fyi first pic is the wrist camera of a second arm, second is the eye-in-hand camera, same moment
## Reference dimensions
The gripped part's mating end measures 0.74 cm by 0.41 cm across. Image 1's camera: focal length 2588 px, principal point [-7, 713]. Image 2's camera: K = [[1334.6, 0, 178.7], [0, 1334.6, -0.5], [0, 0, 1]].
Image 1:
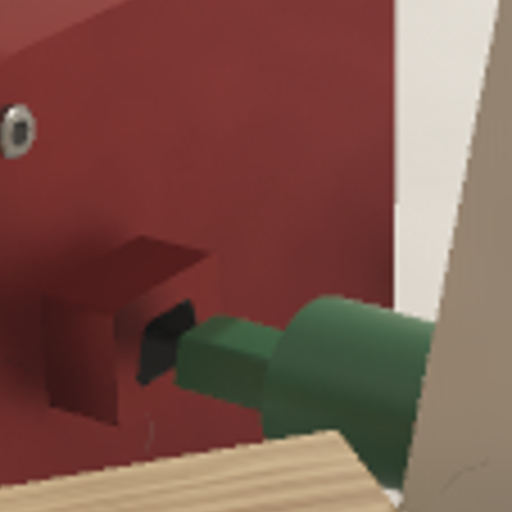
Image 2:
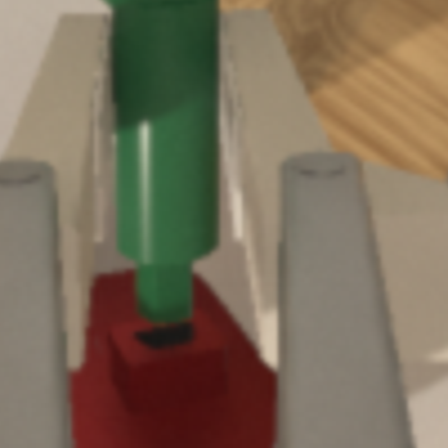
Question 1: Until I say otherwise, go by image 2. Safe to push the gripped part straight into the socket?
Yes. It's lined up and straight, so slide it straight in.
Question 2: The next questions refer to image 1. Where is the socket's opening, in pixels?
[169, 340]
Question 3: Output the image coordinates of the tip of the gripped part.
[199, 346]
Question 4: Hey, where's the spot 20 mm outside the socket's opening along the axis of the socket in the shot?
[384, 399]
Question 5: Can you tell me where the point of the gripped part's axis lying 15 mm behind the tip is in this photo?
[361, 391]
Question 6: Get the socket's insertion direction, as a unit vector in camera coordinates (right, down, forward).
[-0.76, -0.30, 0.57]
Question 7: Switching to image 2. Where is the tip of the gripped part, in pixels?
[168, 315]
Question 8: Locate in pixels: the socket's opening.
[167, 336]
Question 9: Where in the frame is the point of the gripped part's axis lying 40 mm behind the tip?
[165, 22]
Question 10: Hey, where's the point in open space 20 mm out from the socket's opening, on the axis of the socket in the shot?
[165, 196]
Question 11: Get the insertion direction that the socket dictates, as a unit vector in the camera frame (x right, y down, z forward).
[0.01, 0.96, 0.28]
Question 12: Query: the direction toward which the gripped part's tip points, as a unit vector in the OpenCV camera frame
[0.01, 0.96, 0.28]
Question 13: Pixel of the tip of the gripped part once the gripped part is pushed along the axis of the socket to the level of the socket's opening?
[168, 337]
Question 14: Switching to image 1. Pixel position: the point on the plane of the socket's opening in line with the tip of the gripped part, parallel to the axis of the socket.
[167, 337]
